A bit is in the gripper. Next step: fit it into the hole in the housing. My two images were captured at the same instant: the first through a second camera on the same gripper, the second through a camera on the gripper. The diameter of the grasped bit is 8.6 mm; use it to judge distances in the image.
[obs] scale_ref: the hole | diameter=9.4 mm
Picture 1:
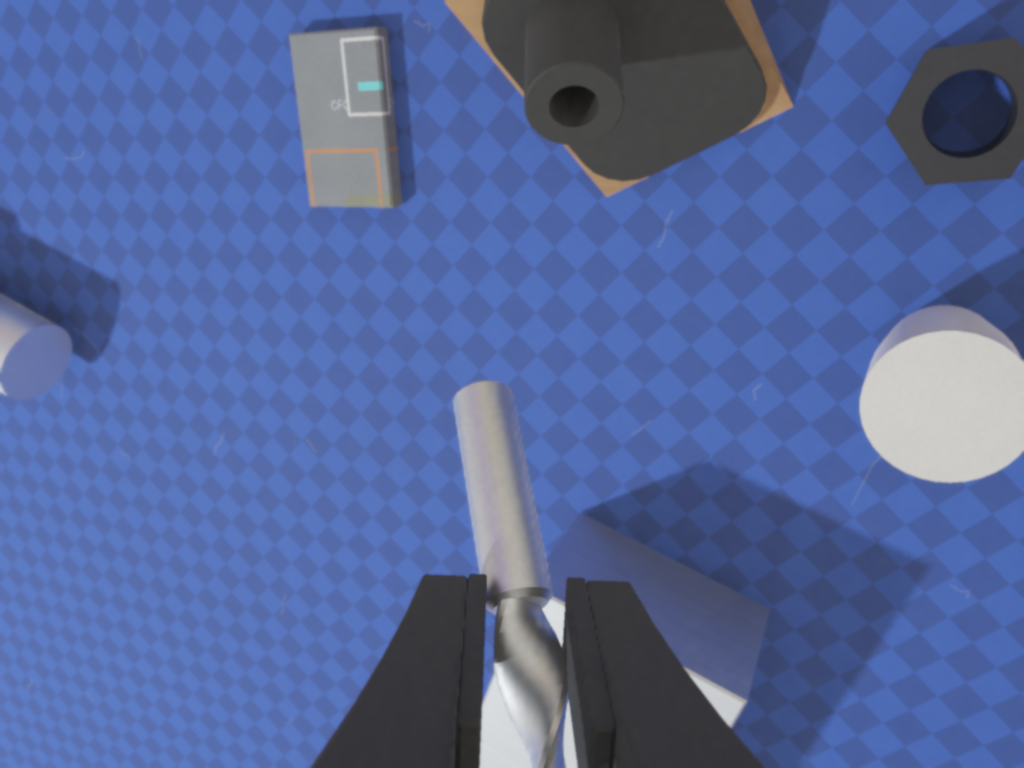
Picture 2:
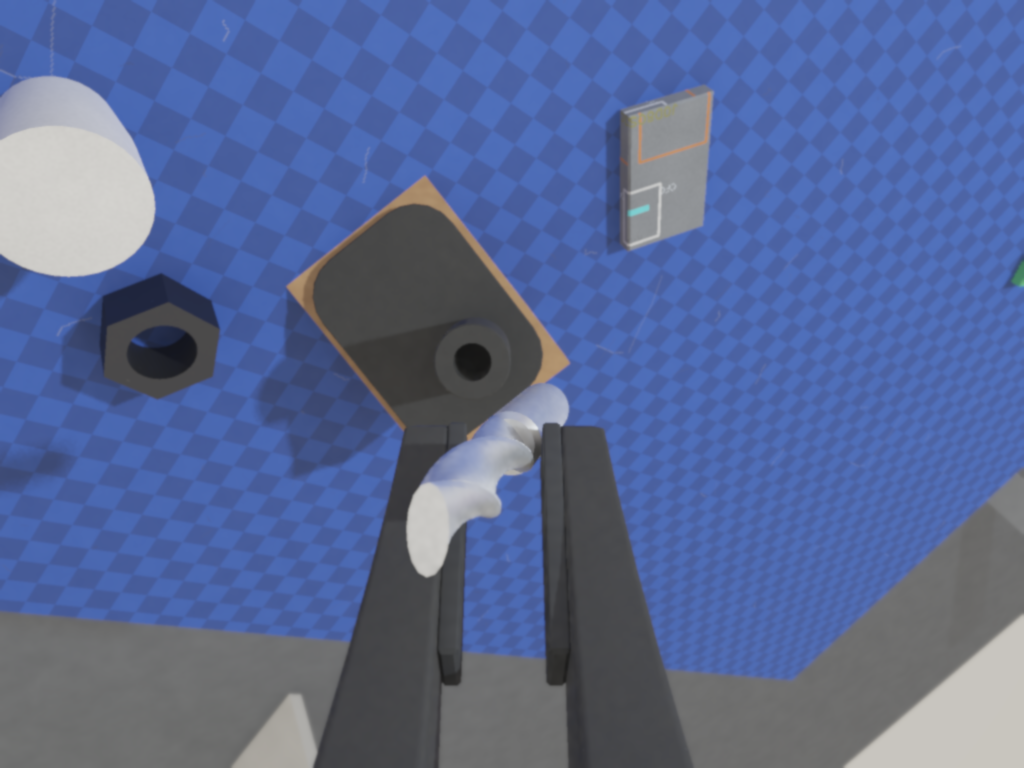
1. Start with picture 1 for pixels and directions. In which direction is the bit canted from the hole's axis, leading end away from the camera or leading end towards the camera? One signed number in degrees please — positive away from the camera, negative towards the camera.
-1
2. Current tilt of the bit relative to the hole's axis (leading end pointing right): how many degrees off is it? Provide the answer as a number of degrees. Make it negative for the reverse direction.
-11
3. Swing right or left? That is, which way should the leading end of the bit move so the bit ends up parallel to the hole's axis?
Right
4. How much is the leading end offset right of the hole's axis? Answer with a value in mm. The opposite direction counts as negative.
-14.3
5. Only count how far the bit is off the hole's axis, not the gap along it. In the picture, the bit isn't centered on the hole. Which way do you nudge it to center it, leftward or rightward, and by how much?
Rightward, 14.3 mm
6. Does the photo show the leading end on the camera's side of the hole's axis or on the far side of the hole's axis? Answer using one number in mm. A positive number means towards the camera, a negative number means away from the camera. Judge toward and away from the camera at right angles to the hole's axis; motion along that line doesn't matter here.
1.0
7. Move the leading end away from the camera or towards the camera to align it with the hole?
Away
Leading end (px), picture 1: (482,393)
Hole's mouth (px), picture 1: (574,106)
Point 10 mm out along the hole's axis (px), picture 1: (575,142)
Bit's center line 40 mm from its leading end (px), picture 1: (532,675)
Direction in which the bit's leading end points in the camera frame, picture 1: [-0.17, -0.82, 0.54]
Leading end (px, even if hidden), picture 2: (543,407)
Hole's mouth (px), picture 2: (472,362)
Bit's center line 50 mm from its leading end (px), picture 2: (478,476)
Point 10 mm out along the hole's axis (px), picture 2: (470,367)
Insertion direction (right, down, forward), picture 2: [-0.01, -0.14, 0.99]
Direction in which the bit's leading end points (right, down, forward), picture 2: [0.18, -0.13, 0.98]
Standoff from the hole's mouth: 64.9 mm
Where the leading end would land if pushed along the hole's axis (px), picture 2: (531,363)
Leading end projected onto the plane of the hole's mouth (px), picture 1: (496,101)
